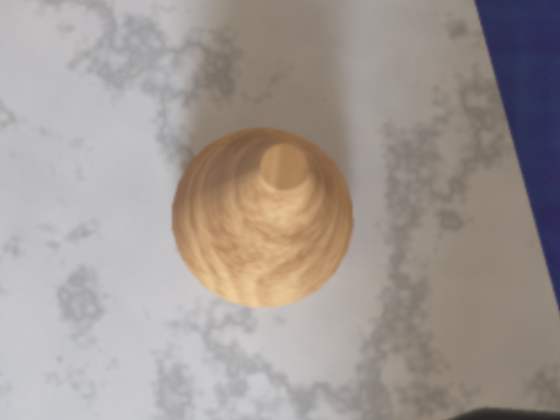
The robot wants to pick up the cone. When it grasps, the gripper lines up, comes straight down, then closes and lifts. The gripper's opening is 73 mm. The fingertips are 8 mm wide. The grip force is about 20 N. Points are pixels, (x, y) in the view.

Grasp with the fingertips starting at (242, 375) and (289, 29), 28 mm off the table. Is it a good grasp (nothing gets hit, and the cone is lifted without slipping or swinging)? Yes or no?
Yes
